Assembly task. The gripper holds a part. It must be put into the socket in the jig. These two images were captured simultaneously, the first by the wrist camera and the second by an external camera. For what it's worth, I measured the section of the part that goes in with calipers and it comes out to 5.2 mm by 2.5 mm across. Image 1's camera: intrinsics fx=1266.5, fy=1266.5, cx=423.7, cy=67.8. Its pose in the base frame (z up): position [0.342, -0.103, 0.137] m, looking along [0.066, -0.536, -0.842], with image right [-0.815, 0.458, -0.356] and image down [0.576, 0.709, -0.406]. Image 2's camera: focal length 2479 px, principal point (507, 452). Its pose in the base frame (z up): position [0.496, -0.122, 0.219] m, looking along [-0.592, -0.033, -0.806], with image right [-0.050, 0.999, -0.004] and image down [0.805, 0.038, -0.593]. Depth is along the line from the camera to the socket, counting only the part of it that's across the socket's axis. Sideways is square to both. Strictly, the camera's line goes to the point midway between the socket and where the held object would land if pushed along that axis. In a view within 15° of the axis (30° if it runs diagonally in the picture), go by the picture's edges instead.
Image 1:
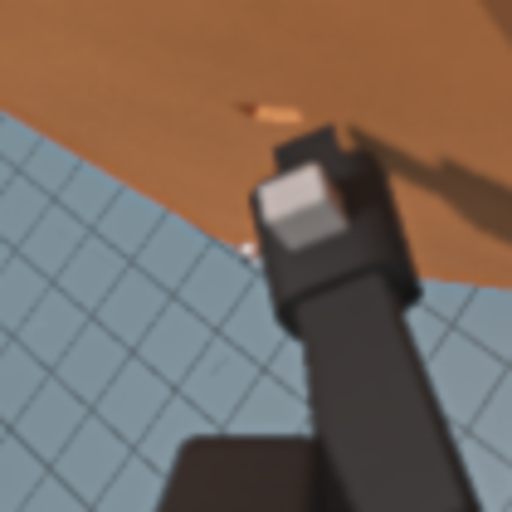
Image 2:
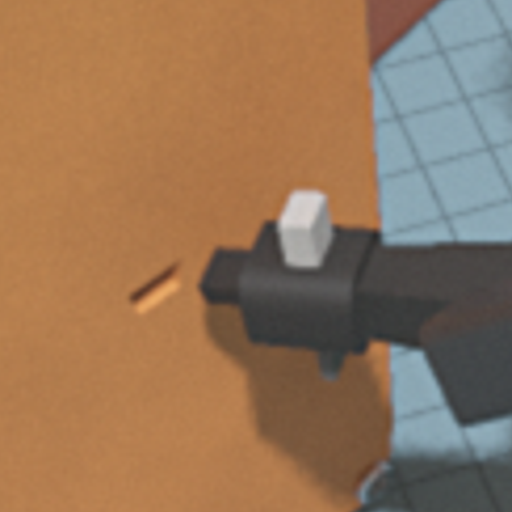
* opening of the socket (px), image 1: (270, 113)
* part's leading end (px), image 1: (307, 141)
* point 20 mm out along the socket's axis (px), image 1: (200, 366)
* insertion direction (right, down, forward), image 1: [0.21, -0.91, 0.35]
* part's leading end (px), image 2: (208, 277)
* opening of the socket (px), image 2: (157, 288)
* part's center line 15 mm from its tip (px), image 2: (374, 292)
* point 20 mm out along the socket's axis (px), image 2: (314, 421)
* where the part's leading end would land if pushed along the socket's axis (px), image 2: (193, 264)
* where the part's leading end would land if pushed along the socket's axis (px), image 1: (314, 117)

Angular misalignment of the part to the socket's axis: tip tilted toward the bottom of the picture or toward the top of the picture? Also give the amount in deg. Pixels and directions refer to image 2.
32° down

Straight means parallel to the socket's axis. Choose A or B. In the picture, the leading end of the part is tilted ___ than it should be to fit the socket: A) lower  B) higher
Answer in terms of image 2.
A

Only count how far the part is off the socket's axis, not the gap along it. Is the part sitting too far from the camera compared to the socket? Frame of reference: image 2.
Yes

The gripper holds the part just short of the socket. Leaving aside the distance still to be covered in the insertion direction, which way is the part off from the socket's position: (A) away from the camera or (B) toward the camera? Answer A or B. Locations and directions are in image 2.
A

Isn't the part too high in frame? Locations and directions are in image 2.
Yes

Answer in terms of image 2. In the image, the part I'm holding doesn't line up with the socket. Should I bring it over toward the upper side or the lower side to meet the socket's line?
lower

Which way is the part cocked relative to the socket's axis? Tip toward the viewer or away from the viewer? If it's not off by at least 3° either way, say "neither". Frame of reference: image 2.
toward

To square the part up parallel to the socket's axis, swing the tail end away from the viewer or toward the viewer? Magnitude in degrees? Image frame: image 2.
8° toward

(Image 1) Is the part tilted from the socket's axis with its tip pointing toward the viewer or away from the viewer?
away

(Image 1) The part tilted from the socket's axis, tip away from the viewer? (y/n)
yes
